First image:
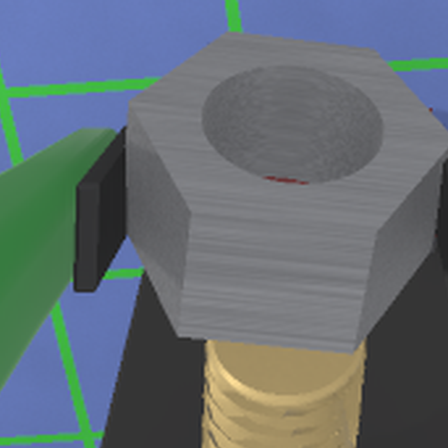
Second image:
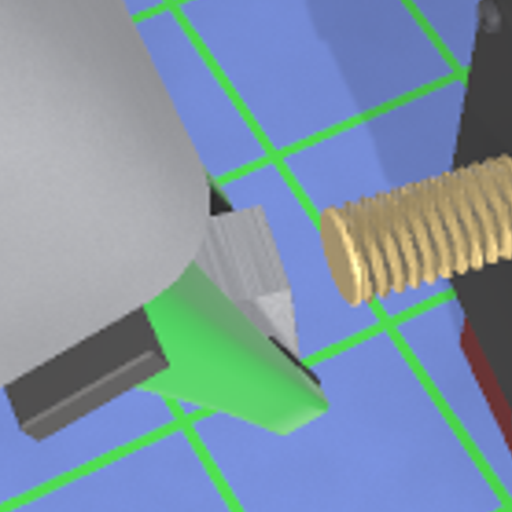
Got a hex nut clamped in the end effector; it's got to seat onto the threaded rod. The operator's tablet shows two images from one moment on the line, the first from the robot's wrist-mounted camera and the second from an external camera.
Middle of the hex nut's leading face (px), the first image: [276, 236]
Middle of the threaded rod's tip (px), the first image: [287, 331]
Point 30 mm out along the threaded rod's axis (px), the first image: [300, 131]
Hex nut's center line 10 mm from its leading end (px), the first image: [286, 169]
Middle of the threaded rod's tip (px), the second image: [337, 258]
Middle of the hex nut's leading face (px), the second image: [273, 291]
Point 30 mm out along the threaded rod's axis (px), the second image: [185, 304]
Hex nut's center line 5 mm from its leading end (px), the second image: [248, 297]
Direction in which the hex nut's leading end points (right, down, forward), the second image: [0.96, -0.23, 0.19]
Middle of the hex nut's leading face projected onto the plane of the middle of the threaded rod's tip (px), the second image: [340, 271]
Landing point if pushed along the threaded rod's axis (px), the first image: [271, 320]

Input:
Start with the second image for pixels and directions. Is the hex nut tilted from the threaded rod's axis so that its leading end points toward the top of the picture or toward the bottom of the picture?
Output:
Down

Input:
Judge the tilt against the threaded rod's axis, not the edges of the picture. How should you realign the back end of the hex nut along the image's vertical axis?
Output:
Tilt it down

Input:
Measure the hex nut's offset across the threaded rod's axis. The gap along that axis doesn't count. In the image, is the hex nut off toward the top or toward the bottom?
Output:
Bottom

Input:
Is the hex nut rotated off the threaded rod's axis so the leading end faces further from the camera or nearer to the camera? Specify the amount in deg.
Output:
2° nearer

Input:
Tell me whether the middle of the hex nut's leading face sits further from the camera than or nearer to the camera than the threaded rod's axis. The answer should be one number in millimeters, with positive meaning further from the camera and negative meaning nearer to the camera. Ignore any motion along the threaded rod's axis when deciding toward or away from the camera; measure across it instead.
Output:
0
